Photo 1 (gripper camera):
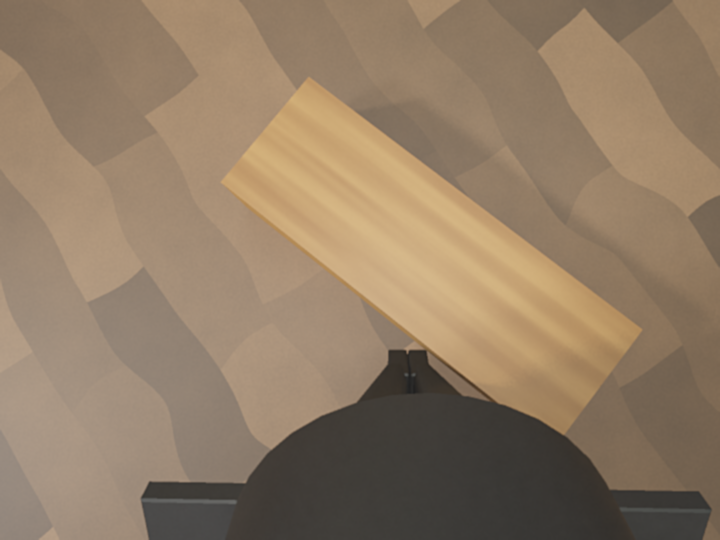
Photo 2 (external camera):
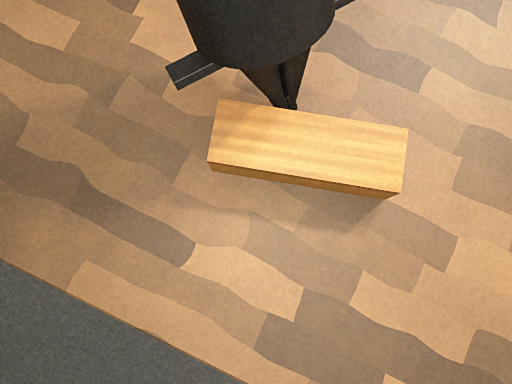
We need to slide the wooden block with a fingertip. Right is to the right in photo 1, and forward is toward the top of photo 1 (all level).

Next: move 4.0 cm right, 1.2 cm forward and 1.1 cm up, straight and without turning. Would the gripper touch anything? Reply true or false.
true
